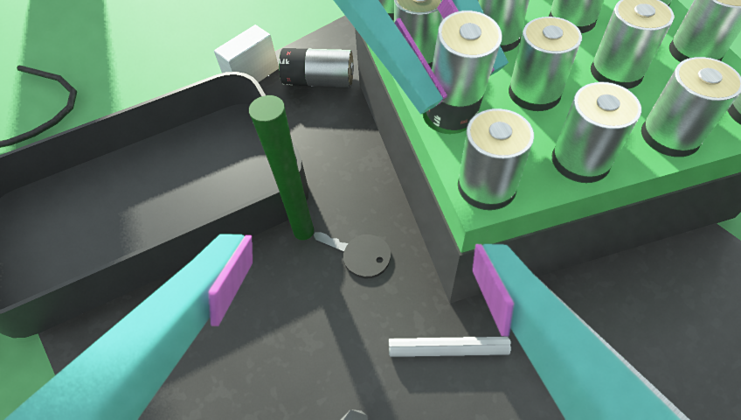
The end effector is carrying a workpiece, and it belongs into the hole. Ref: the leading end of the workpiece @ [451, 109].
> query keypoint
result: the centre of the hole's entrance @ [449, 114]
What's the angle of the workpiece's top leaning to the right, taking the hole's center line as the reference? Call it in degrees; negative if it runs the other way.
4.2
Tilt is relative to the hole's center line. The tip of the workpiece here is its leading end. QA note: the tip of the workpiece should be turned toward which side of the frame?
Right
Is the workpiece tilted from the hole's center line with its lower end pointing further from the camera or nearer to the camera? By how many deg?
further, 6.6°
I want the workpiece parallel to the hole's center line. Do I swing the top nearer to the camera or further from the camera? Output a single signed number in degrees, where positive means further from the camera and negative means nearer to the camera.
6.6
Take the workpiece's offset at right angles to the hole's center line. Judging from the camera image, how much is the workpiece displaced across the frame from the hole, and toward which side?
1 mm toward the right
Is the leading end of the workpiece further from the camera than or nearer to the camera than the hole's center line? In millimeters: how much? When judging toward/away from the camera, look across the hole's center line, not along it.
further, 1 mm
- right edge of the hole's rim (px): [475, 116]
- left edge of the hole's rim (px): [422, 111]
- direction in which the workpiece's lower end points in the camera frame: [-0.01, 0.44, 0.90]
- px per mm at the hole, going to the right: 2.0
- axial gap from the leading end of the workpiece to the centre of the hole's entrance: 3 mm
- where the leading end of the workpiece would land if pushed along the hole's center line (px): [451, 113]
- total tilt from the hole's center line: 7.8°
